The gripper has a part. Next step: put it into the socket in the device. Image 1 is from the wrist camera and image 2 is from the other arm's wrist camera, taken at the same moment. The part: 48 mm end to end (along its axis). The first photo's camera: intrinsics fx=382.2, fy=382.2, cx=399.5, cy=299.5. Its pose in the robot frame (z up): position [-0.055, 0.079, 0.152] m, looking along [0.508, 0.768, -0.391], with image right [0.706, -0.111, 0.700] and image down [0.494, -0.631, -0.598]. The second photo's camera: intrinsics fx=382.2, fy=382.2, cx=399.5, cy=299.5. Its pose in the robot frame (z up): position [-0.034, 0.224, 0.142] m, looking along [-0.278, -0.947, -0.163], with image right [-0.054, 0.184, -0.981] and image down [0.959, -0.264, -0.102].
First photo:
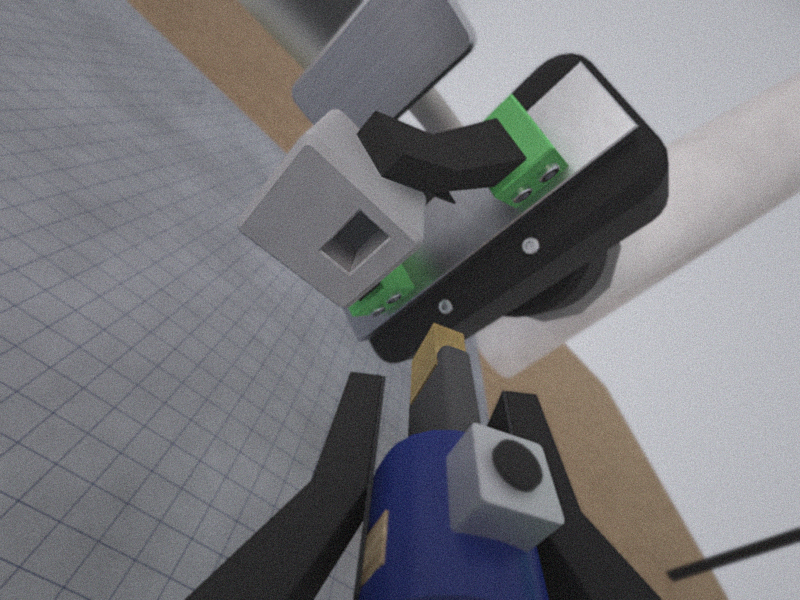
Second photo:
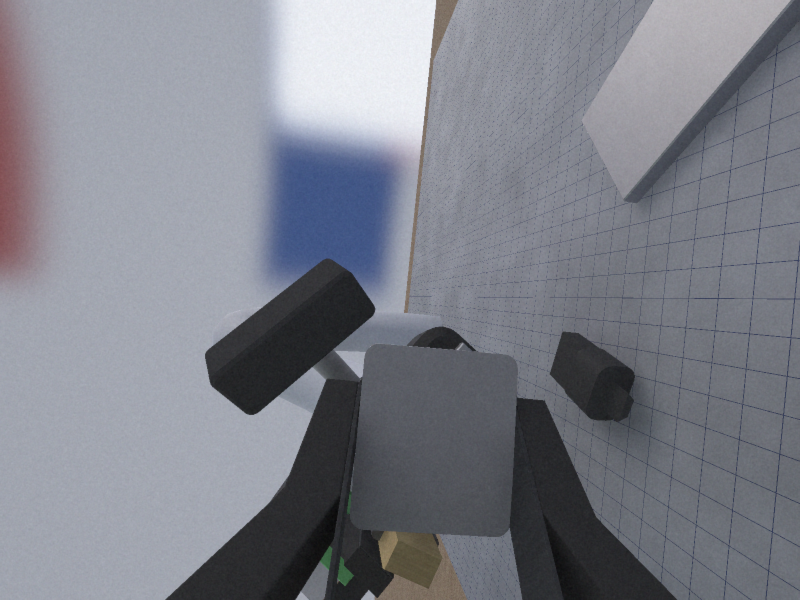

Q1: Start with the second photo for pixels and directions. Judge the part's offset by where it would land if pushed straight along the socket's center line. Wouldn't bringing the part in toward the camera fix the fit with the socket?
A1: Yes
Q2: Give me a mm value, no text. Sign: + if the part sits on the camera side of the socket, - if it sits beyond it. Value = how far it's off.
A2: -27
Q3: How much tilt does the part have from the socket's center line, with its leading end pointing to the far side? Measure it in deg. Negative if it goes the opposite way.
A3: 4
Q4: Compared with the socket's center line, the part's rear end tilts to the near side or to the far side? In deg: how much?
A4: 4° to the near side
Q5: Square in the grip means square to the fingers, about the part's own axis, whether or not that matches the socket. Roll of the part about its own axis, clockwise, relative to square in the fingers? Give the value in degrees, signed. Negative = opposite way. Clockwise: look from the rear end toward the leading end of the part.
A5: 16
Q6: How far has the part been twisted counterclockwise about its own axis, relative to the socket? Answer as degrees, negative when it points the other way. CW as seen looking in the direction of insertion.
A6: 22
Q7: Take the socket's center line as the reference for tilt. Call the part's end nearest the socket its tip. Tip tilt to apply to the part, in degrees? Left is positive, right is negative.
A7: +4°
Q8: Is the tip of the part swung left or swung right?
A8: It's swung right.
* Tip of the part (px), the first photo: (436, 346)
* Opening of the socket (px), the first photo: (354, 244)
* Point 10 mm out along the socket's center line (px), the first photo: (343, 273)
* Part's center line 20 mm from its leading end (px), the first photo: (440, 422)
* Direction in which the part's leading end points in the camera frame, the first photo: [0.05, -0.53, 0.85]
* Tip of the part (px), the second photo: (413, 564)
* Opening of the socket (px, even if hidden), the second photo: (407, 435)
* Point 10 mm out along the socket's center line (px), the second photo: (403, 424)
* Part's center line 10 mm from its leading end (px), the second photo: (405, 538)
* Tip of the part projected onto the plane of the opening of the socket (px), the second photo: (415, 574)
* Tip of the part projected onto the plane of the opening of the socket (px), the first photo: (436, 335)
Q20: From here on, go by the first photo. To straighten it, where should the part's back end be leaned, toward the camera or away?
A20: It should be leaned away from the camera.
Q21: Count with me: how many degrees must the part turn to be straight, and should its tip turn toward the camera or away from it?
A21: 5 degrees, toward the camera.
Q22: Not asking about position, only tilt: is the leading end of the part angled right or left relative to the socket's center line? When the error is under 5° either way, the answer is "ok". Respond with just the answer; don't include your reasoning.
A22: ok
